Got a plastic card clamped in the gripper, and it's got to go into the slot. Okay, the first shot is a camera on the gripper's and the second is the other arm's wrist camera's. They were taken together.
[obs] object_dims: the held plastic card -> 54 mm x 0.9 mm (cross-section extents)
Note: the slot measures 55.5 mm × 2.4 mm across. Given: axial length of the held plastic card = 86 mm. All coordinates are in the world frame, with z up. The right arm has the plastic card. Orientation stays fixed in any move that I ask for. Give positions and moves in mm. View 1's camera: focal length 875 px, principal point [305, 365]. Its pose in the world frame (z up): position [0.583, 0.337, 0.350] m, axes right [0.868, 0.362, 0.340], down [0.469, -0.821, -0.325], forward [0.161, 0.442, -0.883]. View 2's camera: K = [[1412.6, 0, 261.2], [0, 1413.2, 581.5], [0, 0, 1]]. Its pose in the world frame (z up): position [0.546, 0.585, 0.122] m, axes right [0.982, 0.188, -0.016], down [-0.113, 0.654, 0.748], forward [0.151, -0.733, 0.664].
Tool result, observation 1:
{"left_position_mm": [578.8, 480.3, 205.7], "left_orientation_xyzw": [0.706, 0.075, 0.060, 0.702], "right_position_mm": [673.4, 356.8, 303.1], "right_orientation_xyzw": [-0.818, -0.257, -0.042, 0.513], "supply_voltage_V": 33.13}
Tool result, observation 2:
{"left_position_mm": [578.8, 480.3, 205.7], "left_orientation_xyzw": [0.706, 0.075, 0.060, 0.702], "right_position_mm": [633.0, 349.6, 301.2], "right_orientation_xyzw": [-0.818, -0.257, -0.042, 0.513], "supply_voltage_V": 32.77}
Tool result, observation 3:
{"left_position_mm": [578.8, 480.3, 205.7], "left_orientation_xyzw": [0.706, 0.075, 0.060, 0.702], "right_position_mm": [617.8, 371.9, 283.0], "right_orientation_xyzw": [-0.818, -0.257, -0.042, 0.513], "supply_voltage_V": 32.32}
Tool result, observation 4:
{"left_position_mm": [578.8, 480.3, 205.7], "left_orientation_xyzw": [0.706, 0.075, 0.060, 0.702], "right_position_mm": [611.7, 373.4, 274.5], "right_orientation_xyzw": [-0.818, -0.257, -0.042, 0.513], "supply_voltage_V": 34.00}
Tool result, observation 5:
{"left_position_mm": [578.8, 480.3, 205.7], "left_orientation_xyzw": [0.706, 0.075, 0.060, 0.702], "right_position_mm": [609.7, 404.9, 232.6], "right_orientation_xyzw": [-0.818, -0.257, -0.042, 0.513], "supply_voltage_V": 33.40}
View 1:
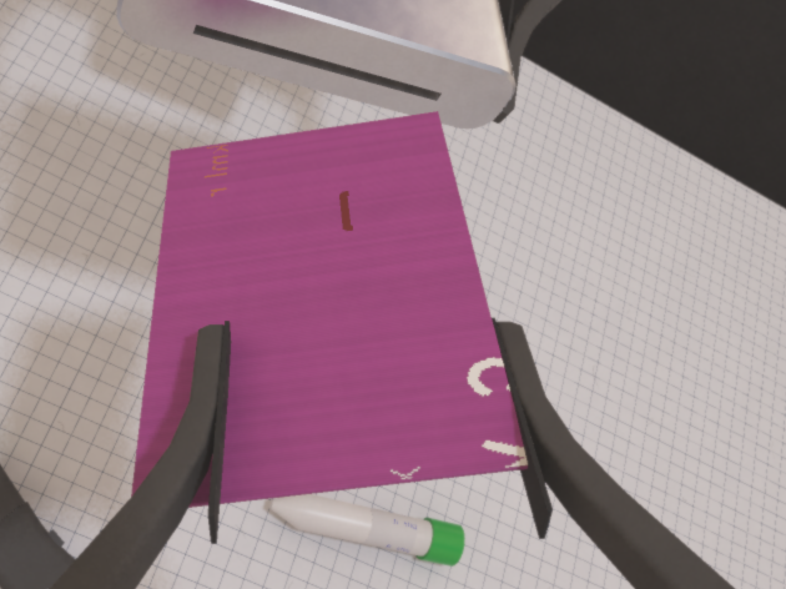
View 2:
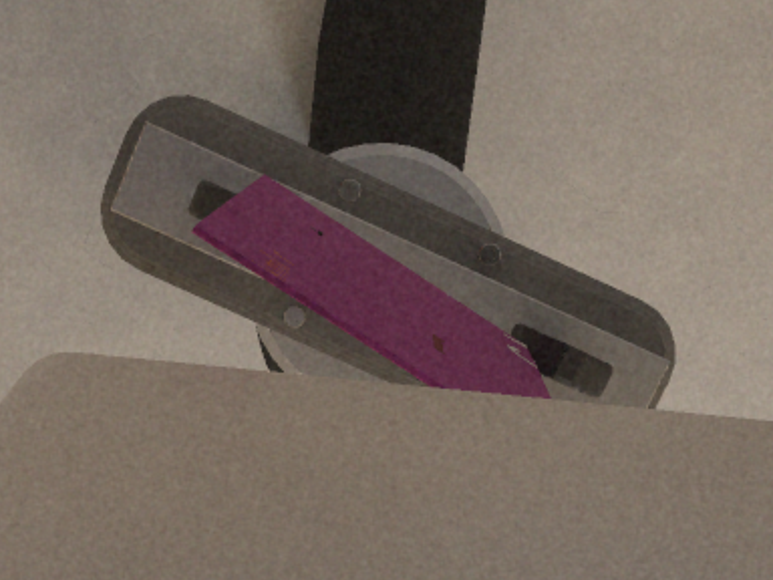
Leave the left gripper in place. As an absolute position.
[578.8, 480.3, 205.7]
